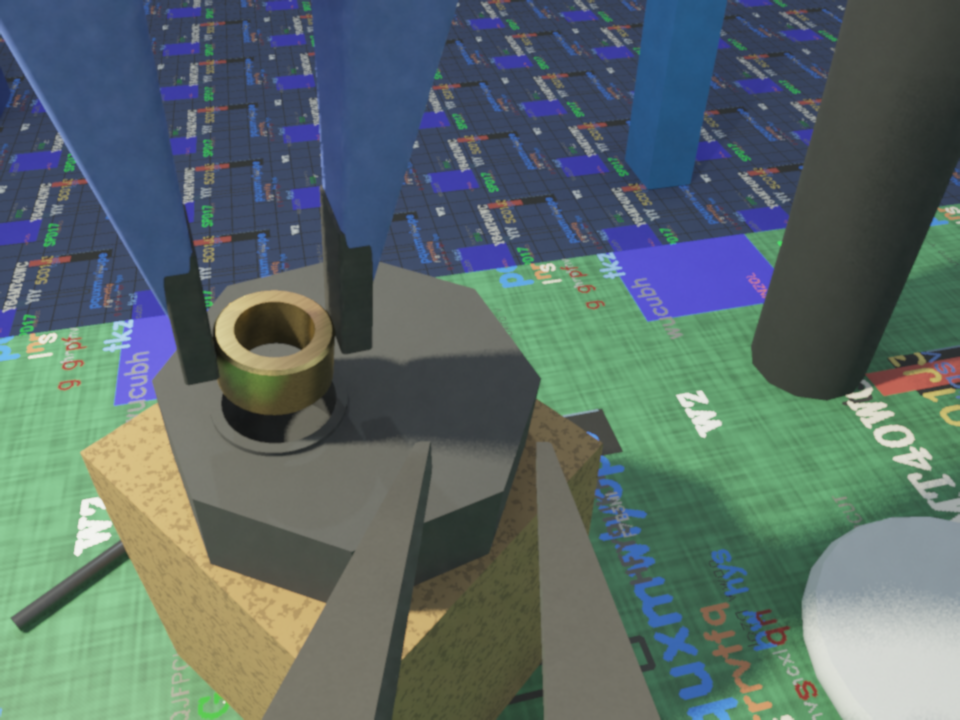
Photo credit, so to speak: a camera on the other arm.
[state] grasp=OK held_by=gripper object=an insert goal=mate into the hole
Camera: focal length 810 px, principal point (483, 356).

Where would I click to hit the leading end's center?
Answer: (275, 370)

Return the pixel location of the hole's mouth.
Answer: (279, 398)

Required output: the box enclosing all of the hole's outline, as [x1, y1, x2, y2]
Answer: [221, 357, 336, 443]

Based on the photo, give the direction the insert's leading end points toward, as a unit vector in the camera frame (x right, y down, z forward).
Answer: [-0.17, 0.68, 0.71]

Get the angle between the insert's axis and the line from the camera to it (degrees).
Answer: 42.1

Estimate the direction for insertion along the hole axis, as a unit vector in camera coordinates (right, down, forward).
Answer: [-0.11, 0.68, 0.72]

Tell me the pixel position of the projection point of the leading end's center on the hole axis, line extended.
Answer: (276, 370)

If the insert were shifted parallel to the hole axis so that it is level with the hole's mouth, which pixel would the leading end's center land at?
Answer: (279, 398)

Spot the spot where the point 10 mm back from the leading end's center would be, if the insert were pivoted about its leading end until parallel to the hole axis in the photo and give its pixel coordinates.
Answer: (272, 344)

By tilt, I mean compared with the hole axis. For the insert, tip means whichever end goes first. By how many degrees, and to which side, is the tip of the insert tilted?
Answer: 3.4° to the left

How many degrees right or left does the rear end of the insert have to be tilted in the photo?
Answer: 3.4° left.

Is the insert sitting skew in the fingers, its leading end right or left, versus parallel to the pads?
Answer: left
